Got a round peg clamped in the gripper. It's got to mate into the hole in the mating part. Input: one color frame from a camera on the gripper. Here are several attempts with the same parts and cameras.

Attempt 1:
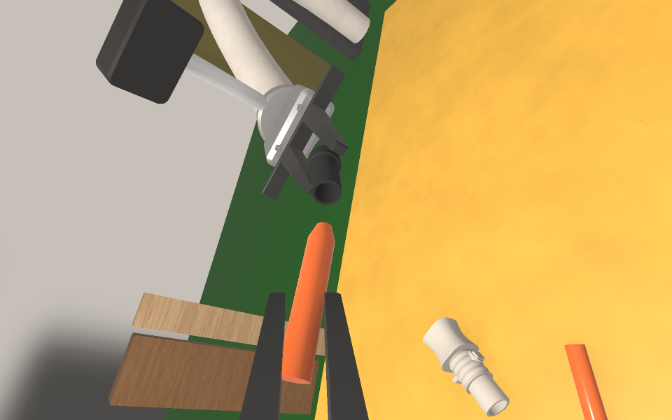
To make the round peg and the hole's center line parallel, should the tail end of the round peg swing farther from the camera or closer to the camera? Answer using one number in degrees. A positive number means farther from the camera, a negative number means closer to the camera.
-15
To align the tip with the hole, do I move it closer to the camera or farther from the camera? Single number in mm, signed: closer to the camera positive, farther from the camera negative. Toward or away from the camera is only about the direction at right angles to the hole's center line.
-3
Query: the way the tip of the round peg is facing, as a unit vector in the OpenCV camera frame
[0.15, -0.81, 0.57]
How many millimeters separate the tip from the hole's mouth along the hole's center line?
27 mm

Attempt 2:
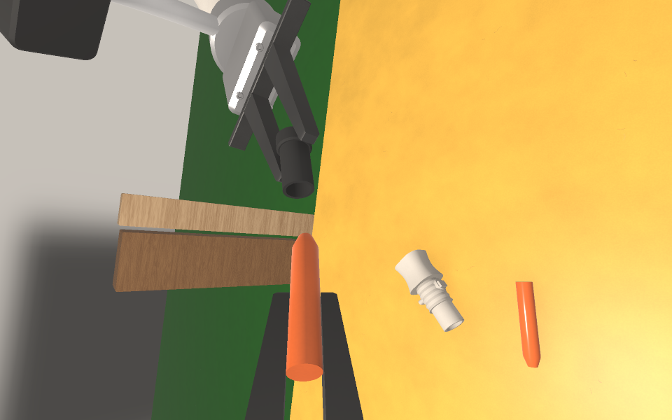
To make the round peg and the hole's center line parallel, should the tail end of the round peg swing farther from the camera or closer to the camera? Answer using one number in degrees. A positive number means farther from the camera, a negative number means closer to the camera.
21
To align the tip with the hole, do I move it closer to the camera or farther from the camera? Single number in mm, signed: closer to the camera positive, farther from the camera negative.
2
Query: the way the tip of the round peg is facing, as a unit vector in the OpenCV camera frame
[-0.07, -0.63, 0.78]
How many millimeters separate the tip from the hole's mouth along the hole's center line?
24 mm

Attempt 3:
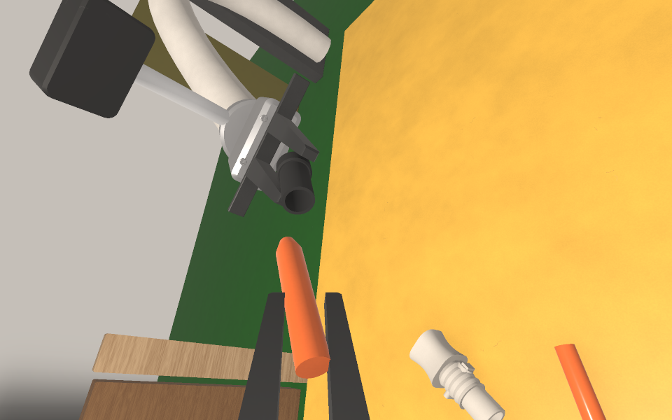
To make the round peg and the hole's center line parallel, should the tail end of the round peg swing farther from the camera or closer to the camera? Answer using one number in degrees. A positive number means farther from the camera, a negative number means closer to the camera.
0
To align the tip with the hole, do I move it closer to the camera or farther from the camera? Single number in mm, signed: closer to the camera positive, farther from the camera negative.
12
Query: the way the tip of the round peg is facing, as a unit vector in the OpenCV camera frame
[-0.25, -0.57, 0.79]
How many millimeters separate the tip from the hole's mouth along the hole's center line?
12 mm

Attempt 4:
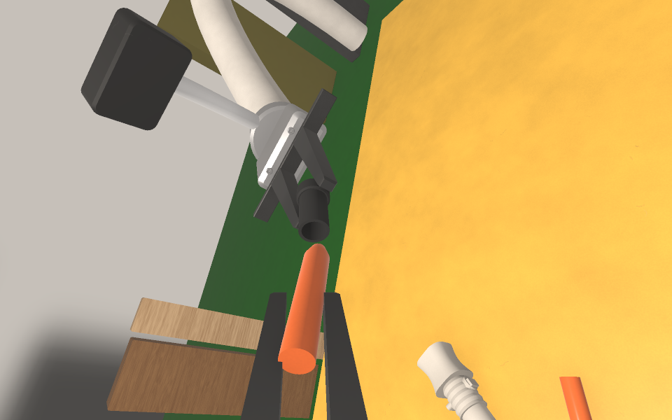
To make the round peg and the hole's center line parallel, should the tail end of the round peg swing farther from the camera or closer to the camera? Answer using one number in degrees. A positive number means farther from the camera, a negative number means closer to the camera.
12
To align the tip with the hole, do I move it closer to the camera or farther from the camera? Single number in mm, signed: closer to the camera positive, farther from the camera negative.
0
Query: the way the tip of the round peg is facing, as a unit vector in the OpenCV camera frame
[0.06, -0.45, 0.89]
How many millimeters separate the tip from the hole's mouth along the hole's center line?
12 mm
